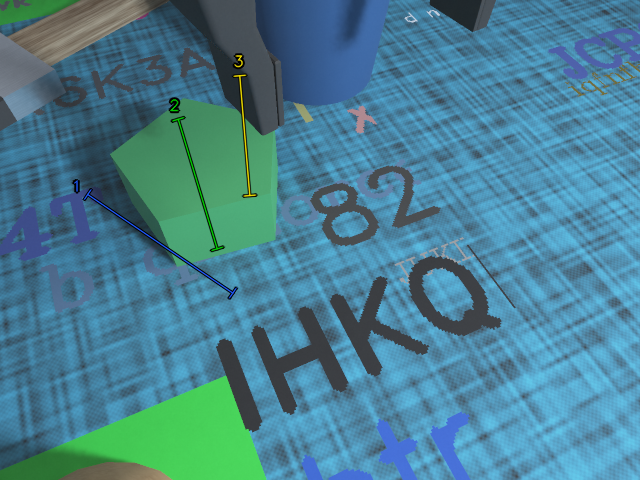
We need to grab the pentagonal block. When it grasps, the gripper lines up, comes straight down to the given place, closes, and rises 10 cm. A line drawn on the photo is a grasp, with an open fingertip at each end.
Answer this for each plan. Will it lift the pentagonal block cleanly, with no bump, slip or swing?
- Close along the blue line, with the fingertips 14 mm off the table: No.
